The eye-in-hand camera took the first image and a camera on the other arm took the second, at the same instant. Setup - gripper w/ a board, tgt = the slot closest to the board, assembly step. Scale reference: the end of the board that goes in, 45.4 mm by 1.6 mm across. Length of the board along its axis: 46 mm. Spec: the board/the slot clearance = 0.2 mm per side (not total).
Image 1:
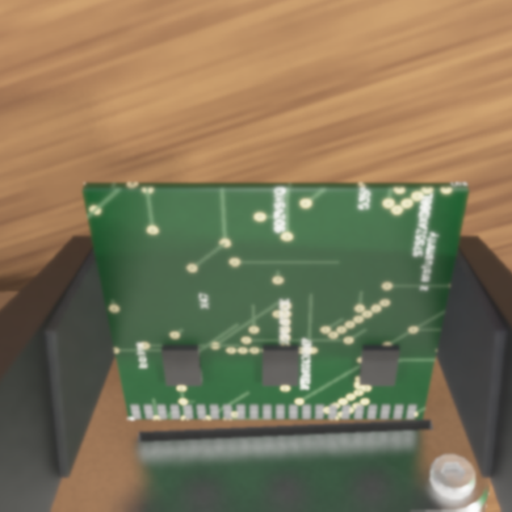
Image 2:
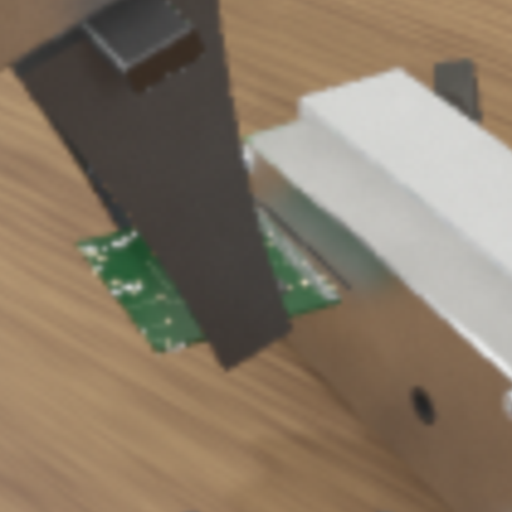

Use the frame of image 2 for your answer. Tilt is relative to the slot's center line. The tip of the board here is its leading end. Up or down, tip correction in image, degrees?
Up 4°
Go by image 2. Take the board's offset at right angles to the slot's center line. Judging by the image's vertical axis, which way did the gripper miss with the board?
Down
